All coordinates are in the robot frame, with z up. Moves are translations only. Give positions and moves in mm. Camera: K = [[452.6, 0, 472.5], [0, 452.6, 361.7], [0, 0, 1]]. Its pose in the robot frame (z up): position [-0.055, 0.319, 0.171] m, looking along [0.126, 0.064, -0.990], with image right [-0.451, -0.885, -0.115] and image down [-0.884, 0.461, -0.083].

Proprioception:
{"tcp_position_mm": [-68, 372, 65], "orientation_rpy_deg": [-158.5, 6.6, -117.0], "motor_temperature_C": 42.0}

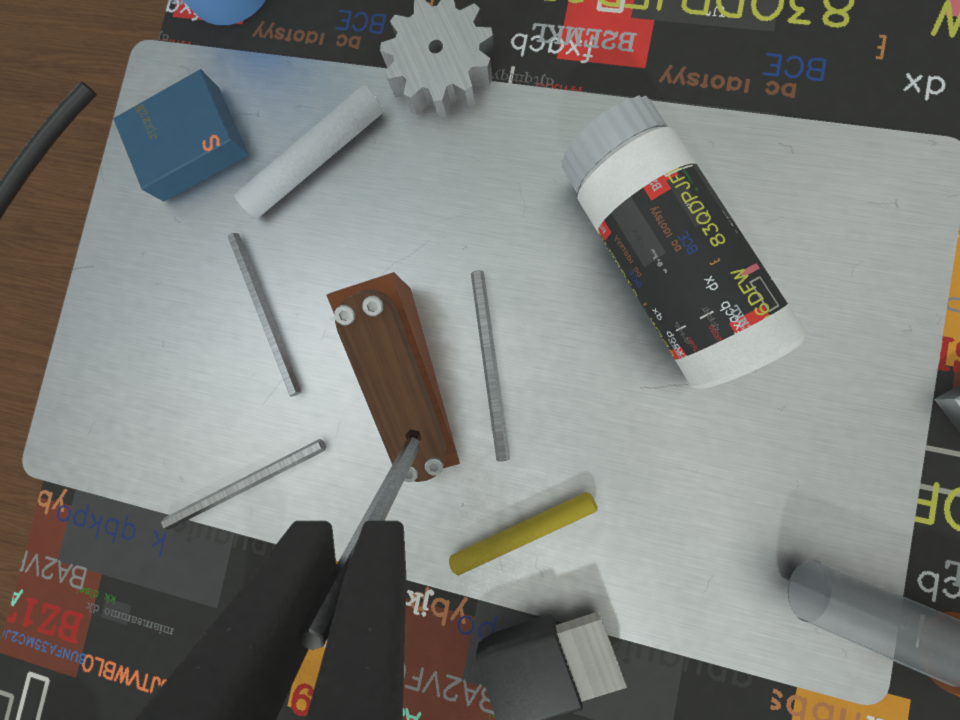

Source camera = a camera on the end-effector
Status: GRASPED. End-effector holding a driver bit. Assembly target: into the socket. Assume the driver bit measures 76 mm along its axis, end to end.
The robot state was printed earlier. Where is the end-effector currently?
[-68, 372, 65]
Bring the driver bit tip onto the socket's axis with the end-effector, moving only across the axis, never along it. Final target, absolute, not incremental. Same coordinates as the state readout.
[-69, 374, 64]
